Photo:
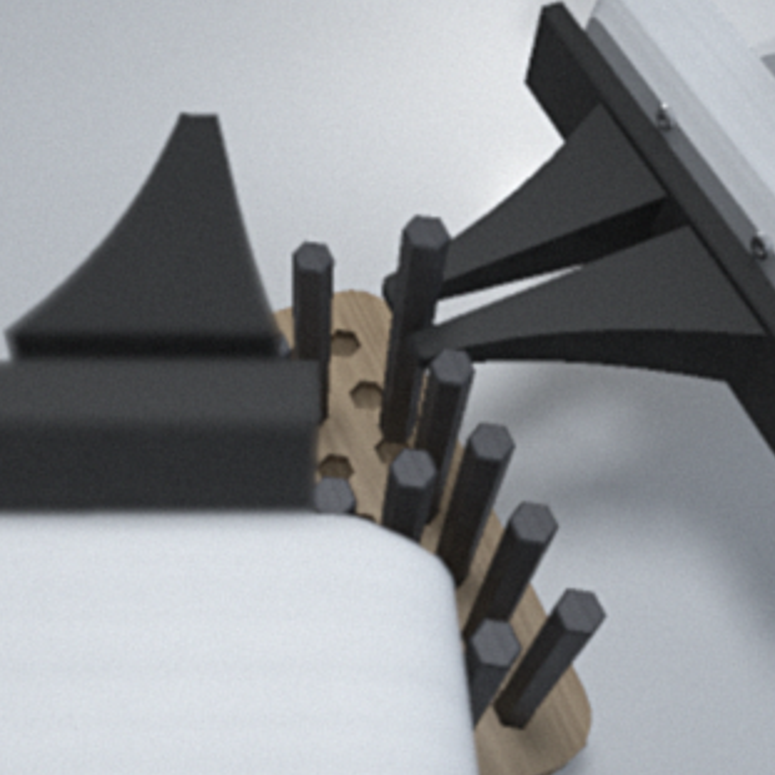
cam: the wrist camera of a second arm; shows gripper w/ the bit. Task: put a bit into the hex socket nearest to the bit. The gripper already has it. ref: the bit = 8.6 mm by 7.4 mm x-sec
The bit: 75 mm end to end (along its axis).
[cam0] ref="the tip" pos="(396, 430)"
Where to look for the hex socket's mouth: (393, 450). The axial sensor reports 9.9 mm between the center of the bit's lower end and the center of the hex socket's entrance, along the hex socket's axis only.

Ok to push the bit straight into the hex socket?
Yes. It's lined up and straight, so push it straight in.
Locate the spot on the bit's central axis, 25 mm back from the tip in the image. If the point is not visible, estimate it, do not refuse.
(404, 376)
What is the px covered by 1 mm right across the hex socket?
4.2
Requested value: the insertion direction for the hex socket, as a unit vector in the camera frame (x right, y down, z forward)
[0.00, 0.53, 0.85]
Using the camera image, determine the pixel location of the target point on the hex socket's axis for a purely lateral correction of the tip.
(396, 430)
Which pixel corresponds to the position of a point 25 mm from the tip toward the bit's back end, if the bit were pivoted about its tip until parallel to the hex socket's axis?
(404, 376)
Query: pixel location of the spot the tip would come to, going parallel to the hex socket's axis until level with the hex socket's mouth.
(393, 449)
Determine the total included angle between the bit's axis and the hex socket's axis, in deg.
0
